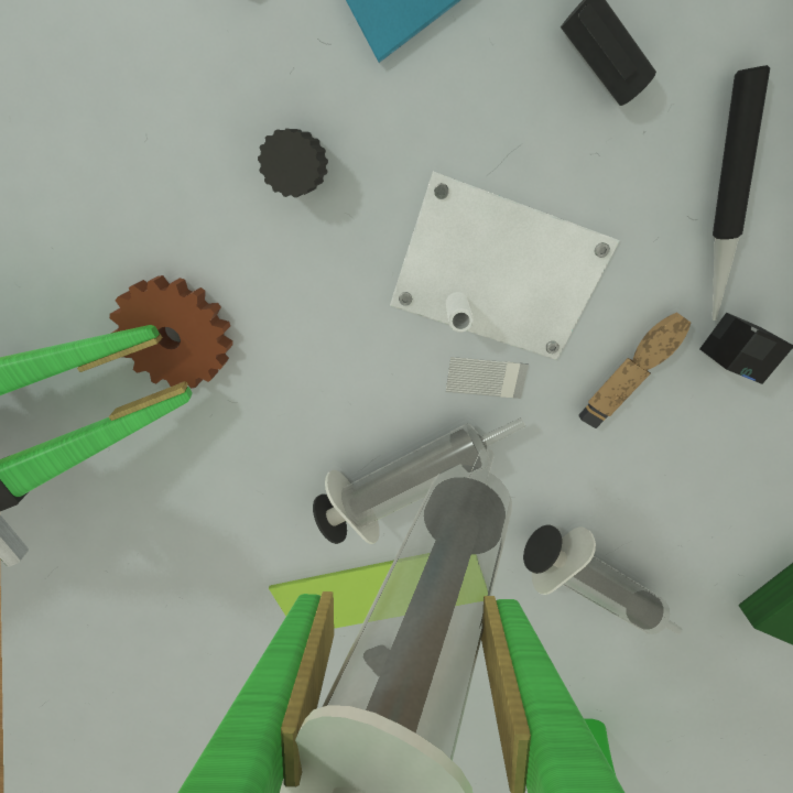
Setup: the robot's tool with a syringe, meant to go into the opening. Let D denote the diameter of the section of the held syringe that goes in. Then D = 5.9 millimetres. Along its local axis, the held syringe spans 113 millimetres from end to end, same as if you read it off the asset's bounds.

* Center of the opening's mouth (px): (461, 320)
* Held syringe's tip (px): (486, 454)
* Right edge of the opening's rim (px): (469, 318)
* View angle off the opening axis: 20°
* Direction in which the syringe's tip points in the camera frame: [0.33, -0.45, 0.83]
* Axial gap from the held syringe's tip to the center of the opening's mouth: 56 mm
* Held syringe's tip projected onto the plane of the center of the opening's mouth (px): (470, 377)
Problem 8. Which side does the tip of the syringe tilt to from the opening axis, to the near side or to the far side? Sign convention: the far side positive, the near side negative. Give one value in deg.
+5
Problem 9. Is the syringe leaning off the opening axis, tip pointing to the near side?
No
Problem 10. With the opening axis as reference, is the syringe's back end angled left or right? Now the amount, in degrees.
17° left
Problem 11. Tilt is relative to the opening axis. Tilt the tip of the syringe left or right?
Left
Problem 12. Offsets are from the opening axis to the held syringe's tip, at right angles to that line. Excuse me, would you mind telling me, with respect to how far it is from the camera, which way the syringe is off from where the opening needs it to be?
Too far from the camera
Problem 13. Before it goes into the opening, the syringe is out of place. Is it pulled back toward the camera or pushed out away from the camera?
Pushed out
